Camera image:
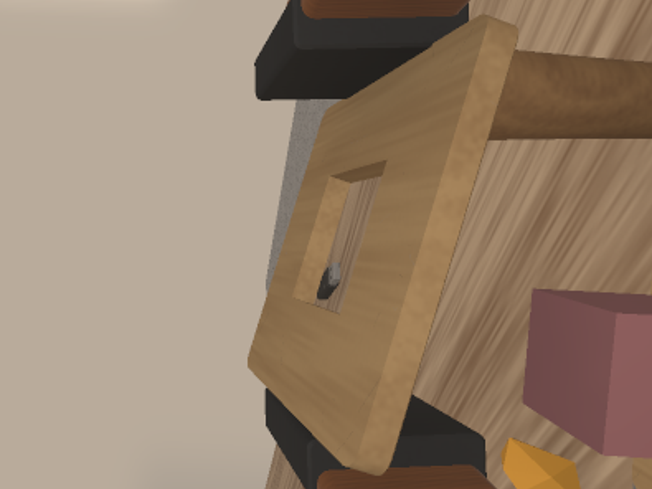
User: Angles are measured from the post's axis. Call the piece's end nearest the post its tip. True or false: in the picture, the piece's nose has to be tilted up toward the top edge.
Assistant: True
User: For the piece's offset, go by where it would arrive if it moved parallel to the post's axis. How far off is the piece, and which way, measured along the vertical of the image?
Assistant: 15.6 mm toward the top
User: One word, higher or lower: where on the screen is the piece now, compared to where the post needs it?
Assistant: higher
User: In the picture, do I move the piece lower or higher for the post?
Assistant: Move it lower in the picture.
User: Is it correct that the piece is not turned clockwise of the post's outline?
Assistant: Yes
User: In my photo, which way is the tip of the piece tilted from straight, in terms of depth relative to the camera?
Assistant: Away from the camera
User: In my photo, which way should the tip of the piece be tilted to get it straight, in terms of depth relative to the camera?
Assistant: Toward the camera
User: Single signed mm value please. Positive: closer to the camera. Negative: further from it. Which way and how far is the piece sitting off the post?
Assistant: -23.3
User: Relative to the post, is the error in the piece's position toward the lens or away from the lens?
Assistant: Away from the lens
